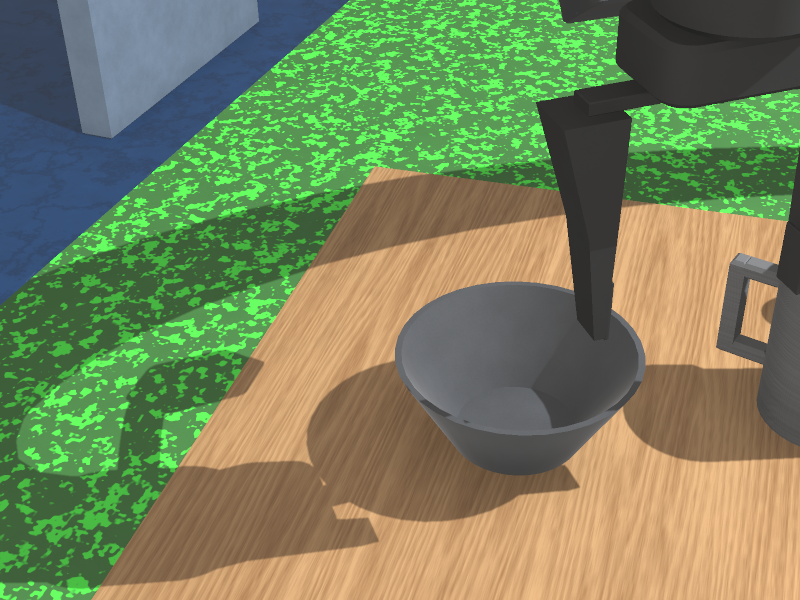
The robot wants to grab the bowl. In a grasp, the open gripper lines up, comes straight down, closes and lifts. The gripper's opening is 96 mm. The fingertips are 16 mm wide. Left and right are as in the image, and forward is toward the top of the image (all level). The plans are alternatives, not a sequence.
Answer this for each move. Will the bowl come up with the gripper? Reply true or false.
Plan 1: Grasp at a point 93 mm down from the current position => false
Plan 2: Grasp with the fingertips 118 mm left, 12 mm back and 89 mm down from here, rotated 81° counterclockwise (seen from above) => false
